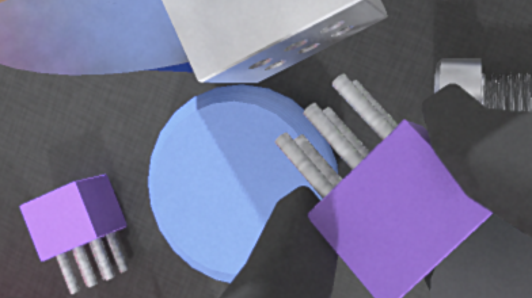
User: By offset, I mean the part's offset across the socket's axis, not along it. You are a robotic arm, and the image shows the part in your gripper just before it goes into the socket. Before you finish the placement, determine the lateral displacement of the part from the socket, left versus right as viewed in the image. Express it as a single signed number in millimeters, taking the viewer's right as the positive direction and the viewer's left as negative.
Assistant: -2.6 mm

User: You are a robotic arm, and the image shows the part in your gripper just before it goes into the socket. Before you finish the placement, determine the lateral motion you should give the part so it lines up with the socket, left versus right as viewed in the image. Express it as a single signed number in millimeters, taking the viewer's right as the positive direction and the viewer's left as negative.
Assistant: +2.6 mm

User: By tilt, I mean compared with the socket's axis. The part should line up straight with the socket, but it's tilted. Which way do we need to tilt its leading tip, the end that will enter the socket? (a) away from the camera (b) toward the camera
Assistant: b

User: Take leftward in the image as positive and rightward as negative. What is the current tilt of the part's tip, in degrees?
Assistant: 16.3°

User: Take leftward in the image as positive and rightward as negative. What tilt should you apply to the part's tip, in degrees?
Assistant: -16.3°
